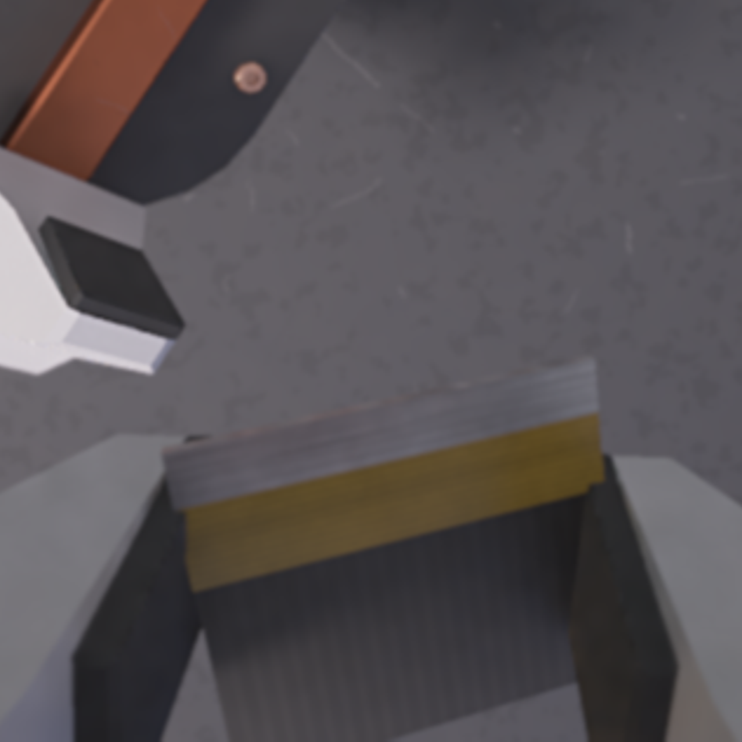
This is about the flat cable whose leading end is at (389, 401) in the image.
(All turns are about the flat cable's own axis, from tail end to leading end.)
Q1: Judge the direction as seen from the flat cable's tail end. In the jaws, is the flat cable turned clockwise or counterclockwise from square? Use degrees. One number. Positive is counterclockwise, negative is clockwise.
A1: -10

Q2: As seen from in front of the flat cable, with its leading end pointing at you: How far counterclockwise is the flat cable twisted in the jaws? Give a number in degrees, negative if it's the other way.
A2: 10

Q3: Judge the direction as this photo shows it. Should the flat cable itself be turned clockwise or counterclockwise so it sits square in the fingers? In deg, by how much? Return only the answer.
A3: 10° clockwise

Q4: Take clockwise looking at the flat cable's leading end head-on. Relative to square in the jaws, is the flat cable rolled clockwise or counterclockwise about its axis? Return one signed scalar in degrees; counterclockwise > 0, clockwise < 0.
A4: 10
